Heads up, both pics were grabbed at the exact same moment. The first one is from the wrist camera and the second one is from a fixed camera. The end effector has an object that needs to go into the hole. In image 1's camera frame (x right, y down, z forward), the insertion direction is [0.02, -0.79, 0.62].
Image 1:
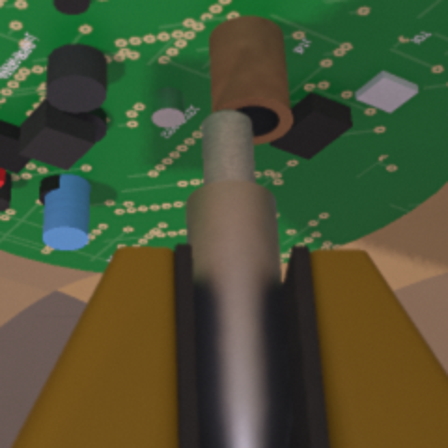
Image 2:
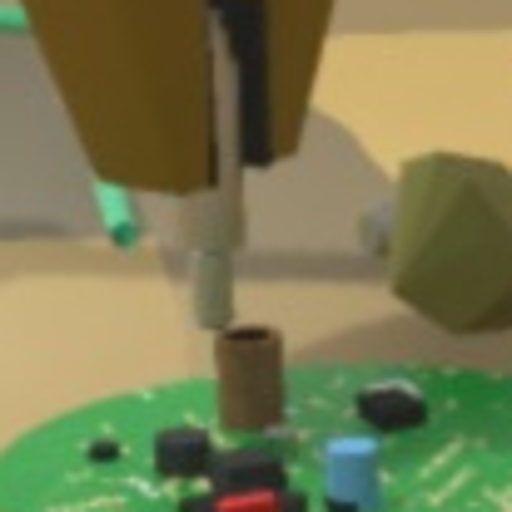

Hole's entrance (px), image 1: (251, 121)
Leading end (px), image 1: (226, 119)
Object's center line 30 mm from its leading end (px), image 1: (239, 375)
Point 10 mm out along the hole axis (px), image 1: (257, 196)
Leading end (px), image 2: (214, 325)
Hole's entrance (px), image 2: (247, 335)
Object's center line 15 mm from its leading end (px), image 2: (208, 214)
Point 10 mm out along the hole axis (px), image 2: (243, 262)
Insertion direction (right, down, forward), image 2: [0.06, 0.93, 0.37]
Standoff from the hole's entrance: 2 mm
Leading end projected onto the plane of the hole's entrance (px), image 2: (215, 339)
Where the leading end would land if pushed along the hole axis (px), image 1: (225, 106)

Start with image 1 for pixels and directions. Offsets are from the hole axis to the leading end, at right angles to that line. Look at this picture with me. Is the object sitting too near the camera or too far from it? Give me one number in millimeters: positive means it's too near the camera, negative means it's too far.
+3 mm

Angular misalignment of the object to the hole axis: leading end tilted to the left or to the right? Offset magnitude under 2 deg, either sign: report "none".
none

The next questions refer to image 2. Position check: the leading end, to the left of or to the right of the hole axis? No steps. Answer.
Left

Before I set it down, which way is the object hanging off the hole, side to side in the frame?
Left
